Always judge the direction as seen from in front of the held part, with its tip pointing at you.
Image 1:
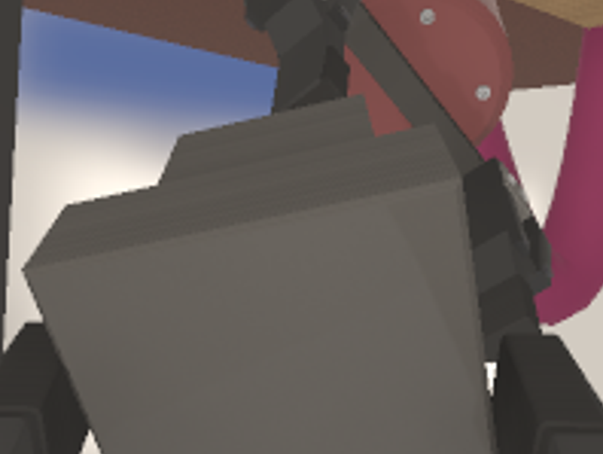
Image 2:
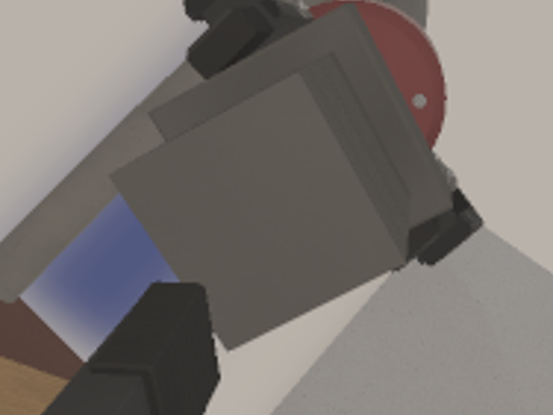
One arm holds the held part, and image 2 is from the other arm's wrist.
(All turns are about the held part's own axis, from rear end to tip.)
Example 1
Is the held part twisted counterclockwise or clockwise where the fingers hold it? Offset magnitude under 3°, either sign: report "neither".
clockwise

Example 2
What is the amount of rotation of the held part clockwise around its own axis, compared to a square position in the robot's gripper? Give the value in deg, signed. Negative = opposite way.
+14

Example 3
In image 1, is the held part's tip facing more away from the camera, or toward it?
away
